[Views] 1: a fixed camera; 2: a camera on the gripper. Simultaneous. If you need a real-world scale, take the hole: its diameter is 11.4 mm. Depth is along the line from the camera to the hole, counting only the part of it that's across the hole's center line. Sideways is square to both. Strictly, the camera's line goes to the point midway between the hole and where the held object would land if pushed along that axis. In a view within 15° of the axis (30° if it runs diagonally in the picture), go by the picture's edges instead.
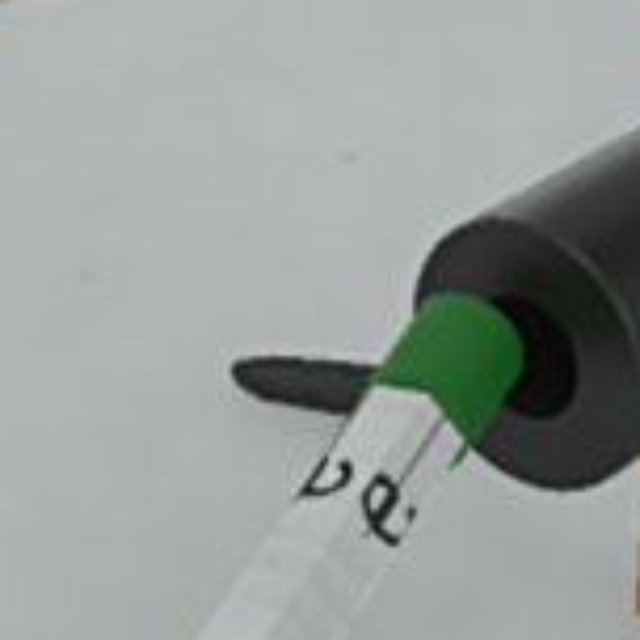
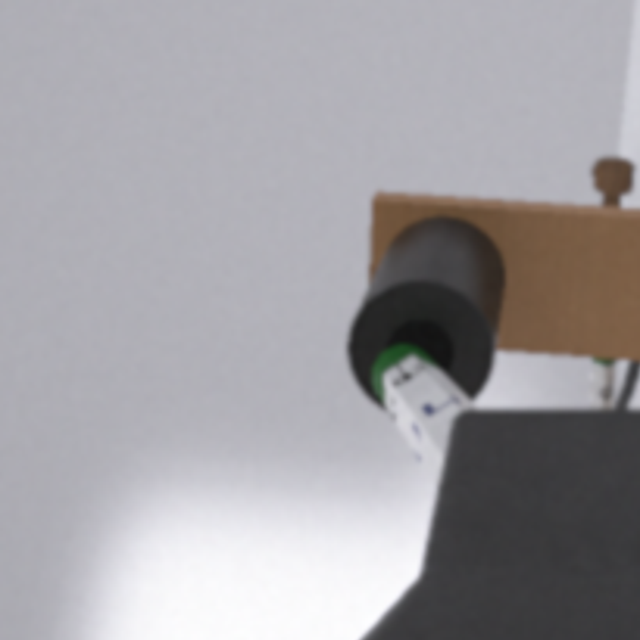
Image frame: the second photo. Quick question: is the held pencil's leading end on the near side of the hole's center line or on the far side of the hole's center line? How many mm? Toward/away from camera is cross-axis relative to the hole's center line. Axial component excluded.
far side, 3 mm

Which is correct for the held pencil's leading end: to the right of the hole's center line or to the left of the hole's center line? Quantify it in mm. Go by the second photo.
left, 2 mm

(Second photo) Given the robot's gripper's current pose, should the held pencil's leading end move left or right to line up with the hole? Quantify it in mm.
right, 2 mm

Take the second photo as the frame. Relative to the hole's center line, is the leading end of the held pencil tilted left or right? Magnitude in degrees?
left, 10°

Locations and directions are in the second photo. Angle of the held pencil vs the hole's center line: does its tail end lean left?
no

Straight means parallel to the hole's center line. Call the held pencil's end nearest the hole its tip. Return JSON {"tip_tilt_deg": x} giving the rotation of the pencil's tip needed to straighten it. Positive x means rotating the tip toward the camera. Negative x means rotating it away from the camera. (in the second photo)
{"tip_tilt_deg": 16}

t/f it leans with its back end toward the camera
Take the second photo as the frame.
true

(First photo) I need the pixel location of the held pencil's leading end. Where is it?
(473, 334)

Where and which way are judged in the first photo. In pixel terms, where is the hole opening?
(523, 357)

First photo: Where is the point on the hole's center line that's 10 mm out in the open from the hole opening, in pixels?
(452, 401)

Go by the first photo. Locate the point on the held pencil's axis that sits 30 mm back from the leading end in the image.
(316, 570)

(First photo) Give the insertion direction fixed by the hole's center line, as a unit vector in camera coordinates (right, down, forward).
[0.65, -0.29, 0.70]

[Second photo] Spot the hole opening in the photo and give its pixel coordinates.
(420, 351)

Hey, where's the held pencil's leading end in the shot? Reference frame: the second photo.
(402, 374)

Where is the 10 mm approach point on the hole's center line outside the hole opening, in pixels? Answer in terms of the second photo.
(414, 373)

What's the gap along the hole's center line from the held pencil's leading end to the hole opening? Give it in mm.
3 mm

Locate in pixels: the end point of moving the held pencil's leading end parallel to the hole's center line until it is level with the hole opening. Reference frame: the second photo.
(404, 367)

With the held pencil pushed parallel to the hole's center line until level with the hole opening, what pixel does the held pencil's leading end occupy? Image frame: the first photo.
(496, 319)

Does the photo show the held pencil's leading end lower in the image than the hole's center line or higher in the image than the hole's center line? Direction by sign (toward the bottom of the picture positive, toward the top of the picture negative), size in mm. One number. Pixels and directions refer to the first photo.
-4

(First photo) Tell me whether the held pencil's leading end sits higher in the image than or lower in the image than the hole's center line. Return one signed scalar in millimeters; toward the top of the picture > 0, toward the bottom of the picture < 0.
4
